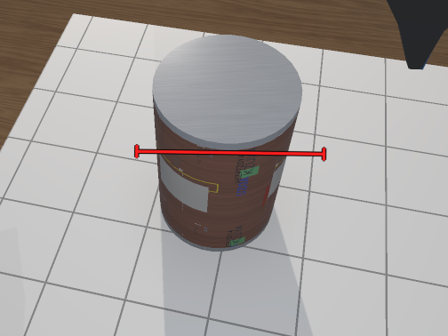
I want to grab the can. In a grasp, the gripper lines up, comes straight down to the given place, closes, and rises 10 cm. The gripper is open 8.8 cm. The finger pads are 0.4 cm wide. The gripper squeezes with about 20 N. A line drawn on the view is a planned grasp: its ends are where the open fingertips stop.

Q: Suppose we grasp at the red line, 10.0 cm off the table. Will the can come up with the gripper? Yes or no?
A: No
